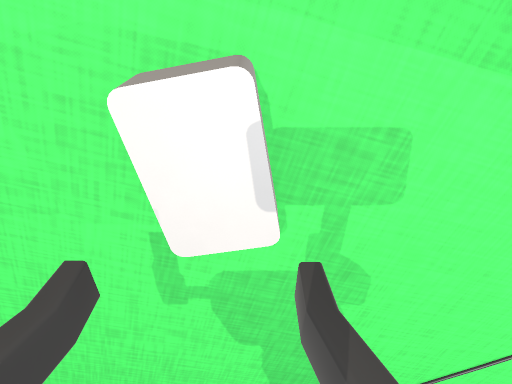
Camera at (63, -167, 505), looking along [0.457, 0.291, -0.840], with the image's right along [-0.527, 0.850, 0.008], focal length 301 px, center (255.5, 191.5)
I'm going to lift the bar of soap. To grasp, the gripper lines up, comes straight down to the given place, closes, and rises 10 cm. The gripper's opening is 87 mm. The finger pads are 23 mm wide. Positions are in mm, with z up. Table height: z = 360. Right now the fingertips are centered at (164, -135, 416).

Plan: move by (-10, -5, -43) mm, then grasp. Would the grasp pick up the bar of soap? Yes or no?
Yes

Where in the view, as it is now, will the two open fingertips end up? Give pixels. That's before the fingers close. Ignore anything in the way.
(125, 201) and (290, 202)

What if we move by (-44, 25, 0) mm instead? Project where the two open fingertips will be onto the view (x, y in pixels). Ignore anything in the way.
(191, 236) and (414, 238)

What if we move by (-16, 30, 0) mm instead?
(175, 282) and (374, 283)

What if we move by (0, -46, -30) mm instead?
(24, 195) and (210, 197)

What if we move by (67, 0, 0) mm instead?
(58, 353) and (223, 353)
